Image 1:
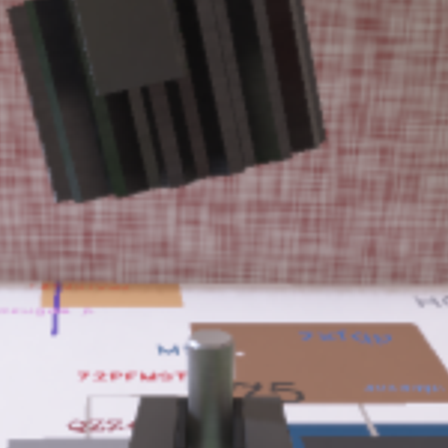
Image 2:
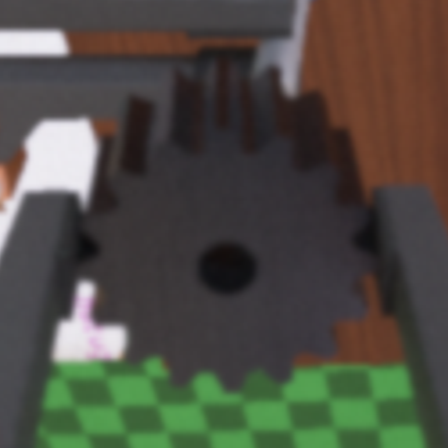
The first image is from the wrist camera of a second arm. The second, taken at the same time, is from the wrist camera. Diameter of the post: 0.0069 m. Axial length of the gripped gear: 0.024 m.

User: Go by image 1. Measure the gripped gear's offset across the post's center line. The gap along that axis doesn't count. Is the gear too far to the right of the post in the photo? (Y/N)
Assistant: N
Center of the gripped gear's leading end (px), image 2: (226, 183)
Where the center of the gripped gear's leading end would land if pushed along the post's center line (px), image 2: (247, 80)

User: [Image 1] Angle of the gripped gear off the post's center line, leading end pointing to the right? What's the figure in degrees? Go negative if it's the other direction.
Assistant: 12

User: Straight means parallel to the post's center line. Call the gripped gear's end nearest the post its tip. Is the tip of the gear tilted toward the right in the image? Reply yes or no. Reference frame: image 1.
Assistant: yes
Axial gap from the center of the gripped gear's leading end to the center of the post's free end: 25.5 mm

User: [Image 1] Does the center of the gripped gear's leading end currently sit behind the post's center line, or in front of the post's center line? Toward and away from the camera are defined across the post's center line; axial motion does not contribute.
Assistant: In front
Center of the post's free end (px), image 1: (210, 337)
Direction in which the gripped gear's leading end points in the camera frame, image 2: [-0.02, -0.46, 0.89]
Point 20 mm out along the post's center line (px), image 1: (210, 202)
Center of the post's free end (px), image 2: (271, 96)
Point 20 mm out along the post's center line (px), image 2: (257, 175)
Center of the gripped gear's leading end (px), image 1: (189, 169)

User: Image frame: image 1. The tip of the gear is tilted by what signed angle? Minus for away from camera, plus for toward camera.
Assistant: +9°

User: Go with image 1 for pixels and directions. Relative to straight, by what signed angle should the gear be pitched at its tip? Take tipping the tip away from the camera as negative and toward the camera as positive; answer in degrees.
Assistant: -9°
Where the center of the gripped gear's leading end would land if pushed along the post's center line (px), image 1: (190, 347)
